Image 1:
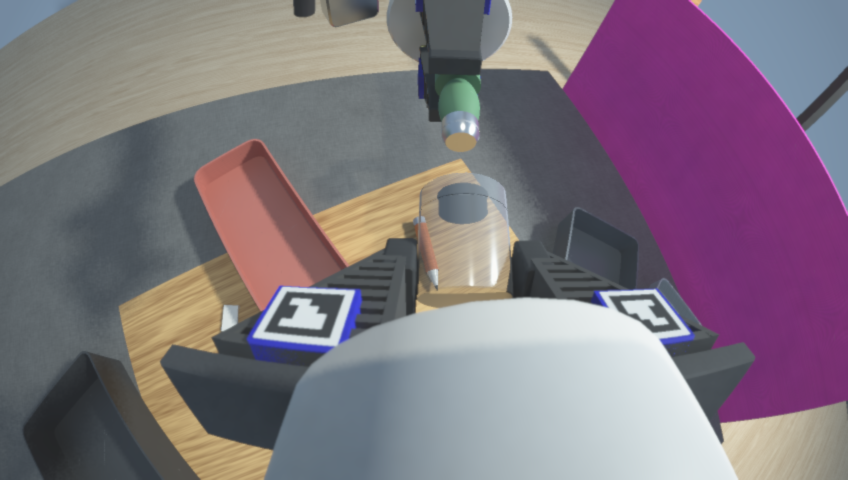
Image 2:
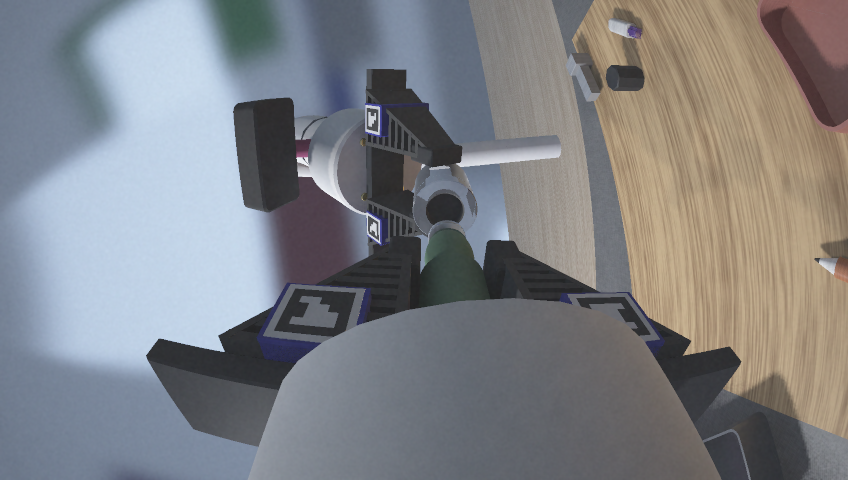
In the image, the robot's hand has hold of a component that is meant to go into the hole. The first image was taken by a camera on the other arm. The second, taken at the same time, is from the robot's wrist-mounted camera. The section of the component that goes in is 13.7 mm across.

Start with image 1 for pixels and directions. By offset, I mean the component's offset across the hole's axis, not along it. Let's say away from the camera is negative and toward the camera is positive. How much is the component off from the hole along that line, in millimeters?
+0.7 mm
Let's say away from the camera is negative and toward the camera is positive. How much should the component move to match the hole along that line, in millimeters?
-0.7 mm
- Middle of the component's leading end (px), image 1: (460, 142)
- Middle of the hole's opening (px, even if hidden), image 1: (462, 196)
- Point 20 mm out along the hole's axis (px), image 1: (460, 148)
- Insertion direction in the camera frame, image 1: [-0.03, 0.92, -0.40]
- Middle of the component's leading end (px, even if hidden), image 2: (446, 234)
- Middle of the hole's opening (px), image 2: (445, 211)
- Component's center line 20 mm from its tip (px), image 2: (449, 262)
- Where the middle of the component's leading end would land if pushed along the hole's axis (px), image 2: (443, 211)
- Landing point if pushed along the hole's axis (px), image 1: (462, 195)
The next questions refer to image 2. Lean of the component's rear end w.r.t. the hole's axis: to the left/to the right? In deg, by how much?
0°
